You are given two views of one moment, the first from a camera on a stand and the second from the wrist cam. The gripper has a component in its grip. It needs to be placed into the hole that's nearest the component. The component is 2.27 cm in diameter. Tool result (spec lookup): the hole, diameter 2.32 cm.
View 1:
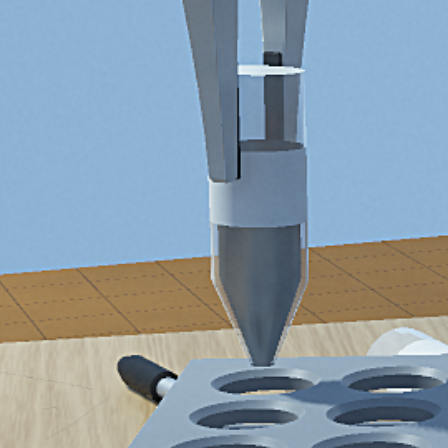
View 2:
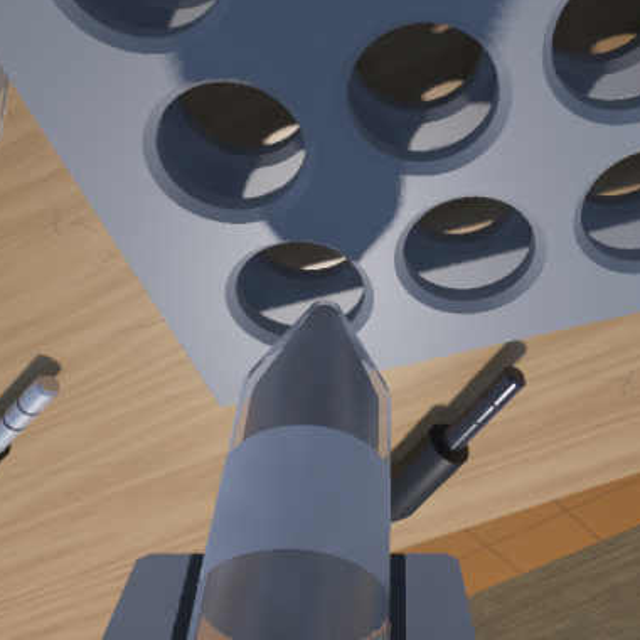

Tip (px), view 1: (262,364)
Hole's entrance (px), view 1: (266,381)
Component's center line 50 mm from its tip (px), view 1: (257,155)
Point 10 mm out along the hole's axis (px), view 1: (263,341)
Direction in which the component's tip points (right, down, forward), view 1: [-0.02, 0.96, 0.27]
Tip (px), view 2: (325,312)
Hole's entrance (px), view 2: (300,298)
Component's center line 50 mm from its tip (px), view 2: (295,586)
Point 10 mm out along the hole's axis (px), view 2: (296,338)
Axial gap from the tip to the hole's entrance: 5.4 mm
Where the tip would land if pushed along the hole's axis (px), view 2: (326,291)
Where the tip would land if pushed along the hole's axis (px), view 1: (264,386)

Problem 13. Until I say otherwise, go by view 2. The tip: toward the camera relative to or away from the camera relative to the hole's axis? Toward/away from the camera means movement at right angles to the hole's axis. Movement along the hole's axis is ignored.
Toward

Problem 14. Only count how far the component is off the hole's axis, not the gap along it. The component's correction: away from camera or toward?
Away from the camera.

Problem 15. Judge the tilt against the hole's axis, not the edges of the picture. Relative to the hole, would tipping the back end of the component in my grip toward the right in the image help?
Yes

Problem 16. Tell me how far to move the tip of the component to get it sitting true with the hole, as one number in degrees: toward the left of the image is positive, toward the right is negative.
2°

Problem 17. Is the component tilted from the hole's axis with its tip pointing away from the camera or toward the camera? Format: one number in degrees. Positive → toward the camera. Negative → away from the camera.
-1

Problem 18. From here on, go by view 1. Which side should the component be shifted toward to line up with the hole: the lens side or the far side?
the far side
